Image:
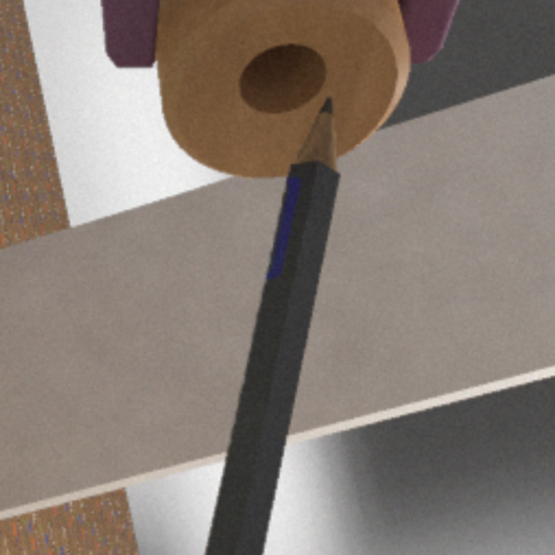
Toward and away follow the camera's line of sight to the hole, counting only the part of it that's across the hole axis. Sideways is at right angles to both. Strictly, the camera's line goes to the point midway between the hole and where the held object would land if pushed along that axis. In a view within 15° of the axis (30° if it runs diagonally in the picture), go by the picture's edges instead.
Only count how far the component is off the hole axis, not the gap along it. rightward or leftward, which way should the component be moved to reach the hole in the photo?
leftward
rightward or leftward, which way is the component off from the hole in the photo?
rightward
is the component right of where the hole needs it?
yes
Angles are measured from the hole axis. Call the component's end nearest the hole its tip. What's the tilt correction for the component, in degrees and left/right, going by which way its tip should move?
18.3° left
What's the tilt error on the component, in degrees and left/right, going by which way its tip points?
18.3° right
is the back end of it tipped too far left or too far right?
left
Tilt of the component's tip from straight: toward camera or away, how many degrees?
Toward, 3.5°
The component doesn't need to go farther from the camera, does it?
No, it doesn't.
